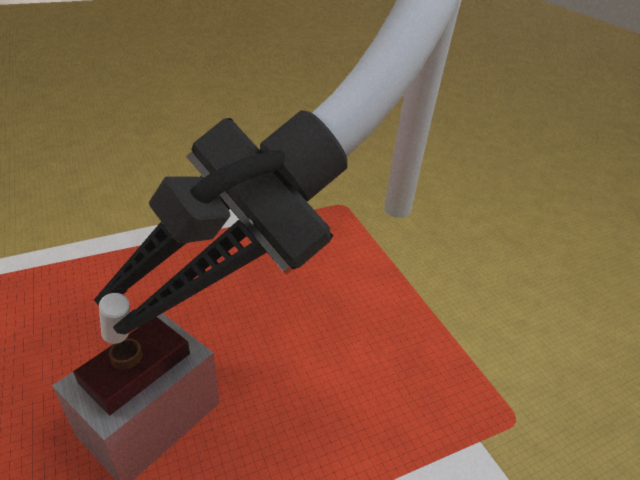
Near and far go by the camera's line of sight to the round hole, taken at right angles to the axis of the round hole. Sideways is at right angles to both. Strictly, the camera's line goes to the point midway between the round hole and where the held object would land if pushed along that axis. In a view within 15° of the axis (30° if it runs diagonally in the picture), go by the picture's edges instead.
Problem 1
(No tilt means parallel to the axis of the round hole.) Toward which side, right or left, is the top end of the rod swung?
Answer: right
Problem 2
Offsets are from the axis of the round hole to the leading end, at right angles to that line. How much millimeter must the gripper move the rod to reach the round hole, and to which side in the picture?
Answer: 2.9 mm to the right
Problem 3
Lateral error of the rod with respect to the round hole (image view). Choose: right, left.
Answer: Left
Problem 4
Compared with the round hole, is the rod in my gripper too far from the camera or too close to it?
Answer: It's too close to the camera.
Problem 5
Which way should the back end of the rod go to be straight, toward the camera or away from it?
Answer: Away from the camera, by 19.6°.
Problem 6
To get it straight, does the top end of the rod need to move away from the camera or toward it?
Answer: Away
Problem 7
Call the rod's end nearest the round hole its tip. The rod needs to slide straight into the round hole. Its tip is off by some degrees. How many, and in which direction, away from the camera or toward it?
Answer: 19.6 degrees, away from the camera.
